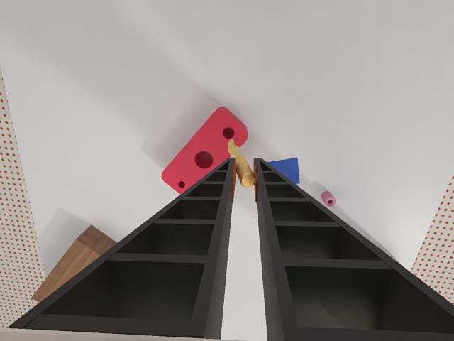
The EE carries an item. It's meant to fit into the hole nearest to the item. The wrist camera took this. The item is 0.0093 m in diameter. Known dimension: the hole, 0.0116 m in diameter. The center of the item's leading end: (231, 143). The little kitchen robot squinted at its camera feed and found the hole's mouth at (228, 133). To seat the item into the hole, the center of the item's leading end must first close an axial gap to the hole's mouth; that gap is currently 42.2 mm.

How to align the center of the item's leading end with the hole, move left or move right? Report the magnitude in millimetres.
5 mm left
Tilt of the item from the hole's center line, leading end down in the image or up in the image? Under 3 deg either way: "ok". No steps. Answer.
ok
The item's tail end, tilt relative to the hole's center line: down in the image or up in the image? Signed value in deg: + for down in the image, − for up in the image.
1
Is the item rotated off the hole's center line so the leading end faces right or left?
left
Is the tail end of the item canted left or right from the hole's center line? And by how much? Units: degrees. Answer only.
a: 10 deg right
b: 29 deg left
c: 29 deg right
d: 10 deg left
a
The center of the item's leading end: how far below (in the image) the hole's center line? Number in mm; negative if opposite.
0
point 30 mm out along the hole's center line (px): (226, 140)
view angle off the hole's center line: 12 deg
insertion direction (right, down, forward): [0.07, -0.35, 0.93]
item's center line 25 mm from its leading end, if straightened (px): (229, 152)
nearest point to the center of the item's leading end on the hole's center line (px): (225, 143)
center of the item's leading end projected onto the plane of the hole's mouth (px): (233, 133)
